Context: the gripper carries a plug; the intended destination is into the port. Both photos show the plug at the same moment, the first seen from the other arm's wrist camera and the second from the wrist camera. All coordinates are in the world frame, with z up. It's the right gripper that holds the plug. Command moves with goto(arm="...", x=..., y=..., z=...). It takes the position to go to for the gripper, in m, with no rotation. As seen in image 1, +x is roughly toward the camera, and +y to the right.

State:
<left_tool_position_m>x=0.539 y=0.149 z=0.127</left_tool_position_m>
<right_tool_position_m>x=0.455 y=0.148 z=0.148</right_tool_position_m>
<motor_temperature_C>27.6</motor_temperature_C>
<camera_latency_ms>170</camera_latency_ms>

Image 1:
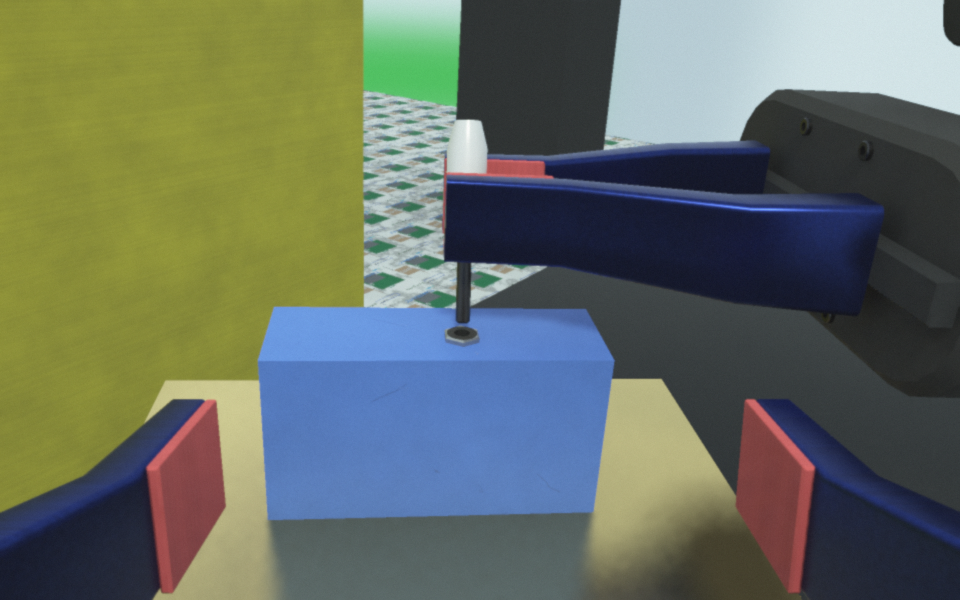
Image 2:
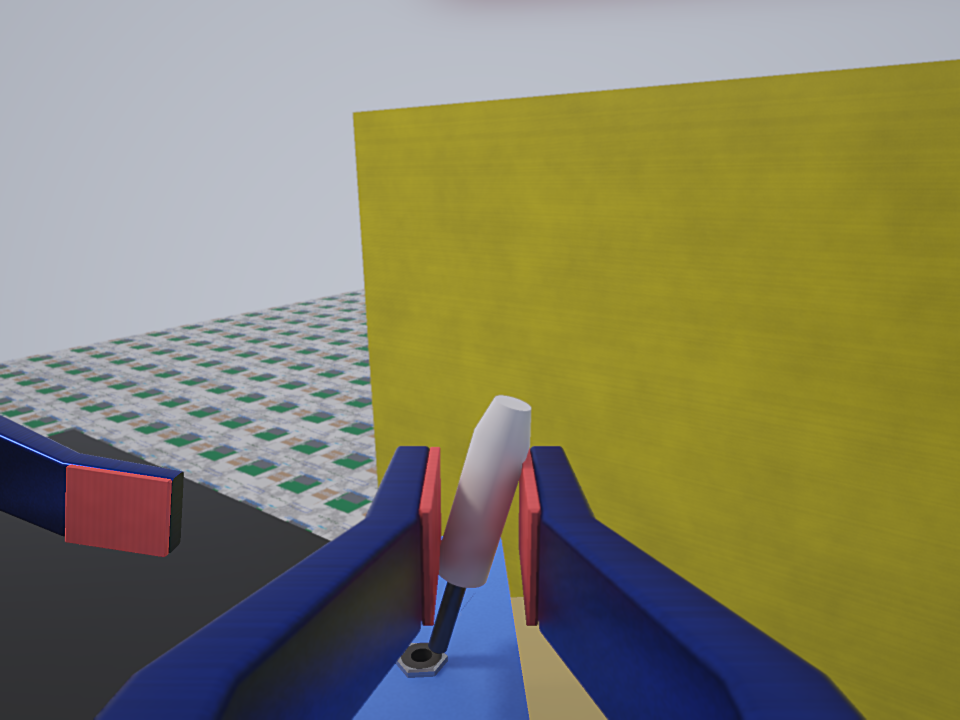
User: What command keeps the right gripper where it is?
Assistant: goto(arm="right", x=0.455, y=0.148, z=0.148)
